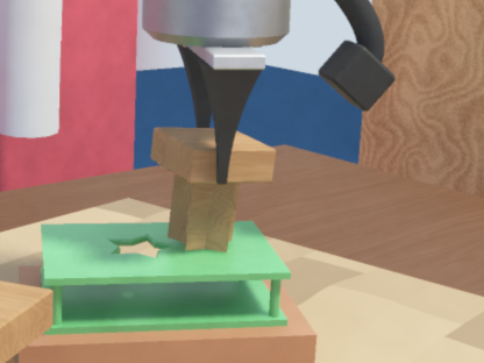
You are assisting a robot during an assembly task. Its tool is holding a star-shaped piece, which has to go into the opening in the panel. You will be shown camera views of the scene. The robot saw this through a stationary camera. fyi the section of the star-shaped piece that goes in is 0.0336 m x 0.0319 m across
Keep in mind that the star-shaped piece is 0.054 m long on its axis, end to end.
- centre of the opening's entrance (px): [140, 245]
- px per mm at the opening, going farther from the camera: 0.6
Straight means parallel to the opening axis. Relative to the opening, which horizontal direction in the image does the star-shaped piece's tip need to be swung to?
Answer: Right
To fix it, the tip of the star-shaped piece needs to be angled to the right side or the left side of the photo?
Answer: It needs to be angled to the right side.
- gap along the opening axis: 1 mm
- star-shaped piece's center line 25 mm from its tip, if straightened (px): [203, 194]
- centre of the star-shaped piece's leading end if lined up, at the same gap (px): [140, 243]
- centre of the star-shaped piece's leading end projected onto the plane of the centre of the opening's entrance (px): [201, 244]
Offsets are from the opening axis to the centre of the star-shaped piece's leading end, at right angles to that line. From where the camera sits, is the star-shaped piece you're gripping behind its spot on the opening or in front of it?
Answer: Behind
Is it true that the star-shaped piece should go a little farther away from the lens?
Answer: No
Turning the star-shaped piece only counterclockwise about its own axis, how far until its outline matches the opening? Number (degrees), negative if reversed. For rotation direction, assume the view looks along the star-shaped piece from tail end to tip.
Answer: -17
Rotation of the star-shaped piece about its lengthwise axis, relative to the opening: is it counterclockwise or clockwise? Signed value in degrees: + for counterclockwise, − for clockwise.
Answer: 17
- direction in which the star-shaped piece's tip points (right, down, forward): [-0.12, 0.97, 0.23]
